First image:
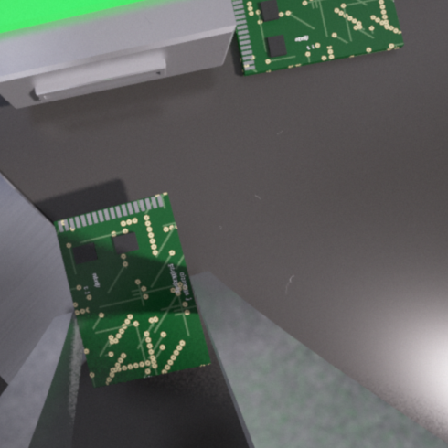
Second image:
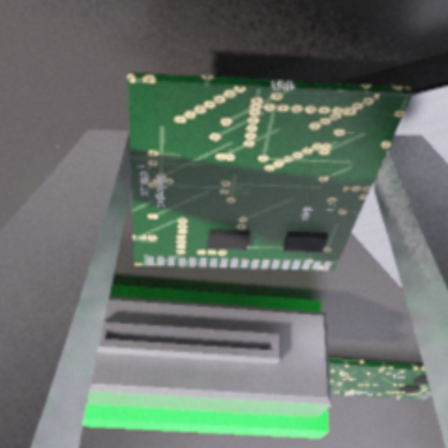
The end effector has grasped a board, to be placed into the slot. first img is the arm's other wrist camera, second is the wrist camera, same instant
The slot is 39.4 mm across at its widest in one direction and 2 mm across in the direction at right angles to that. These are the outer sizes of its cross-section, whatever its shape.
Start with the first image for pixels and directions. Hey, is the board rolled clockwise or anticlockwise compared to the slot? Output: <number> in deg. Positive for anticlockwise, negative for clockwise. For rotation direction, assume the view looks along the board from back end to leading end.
1
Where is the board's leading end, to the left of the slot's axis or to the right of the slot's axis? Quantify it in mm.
4.0 mm left
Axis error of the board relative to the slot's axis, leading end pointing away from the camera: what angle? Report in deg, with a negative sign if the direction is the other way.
-3
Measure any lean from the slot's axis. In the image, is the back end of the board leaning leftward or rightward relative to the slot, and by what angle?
Rightward, 4°
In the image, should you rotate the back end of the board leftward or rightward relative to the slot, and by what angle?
Leftward, 4°
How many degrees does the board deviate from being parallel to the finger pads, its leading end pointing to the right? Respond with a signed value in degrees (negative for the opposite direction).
4
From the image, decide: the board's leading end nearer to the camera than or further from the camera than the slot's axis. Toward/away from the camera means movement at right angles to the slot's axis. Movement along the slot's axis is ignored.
Further
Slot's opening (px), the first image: (101, 85)
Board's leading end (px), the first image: (109, 207)
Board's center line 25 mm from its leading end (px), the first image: (128, 281)
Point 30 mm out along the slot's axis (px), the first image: (116, 173)
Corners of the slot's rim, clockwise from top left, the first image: (43, 96), (160, 71), (160, 74), (45, 99)
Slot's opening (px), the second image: (190, 340)
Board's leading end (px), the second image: (235, 264)
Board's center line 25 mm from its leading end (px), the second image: (249, 198)
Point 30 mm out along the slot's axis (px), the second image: (206, 295)
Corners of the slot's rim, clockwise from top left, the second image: (106, 329), (272, 341), (272, 350), (104, 339)
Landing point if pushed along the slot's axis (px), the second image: (209, 328)
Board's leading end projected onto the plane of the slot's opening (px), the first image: (90, 92)
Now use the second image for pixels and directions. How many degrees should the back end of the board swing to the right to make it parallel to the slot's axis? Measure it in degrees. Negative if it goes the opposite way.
5
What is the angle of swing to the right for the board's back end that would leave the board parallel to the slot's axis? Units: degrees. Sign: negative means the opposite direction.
5
